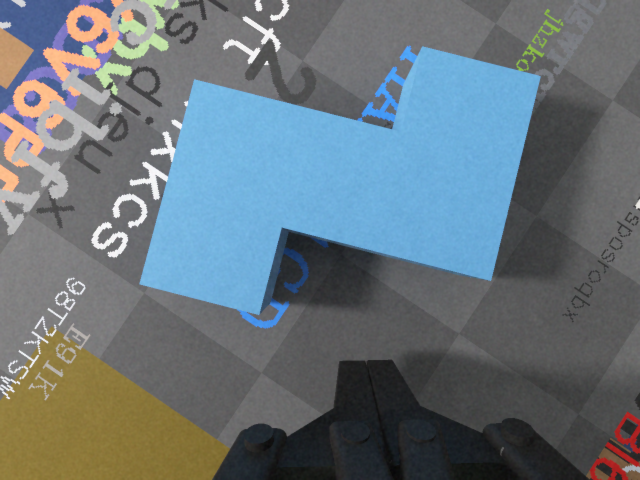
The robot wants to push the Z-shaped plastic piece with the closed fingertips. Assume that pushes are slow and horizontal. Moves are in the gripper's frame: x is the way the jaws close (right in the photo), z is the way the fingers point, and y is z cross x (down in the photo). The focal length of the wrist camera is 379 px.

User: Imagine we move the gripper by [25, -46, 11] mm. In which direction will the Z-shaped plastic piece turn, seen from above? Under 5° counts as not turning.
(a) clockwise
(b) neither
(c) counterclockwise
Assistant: c

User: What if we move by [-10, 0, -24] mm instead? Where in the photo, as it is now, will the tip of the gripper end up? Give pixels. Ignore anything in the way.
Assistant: [322, 474]
